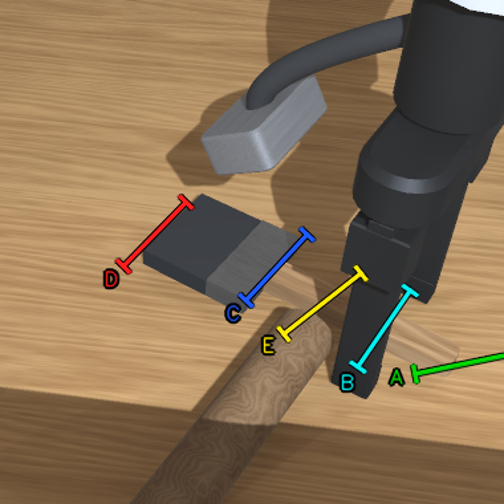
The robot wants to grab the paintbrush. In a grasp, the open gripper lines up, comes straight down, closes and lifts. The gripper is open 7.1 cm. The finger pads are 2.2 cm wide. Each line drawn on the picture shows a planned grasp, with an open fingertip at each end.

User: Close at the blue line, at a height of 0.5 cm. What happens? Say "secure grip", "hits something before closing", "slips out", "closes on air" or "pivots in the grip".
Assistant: hits something before closing
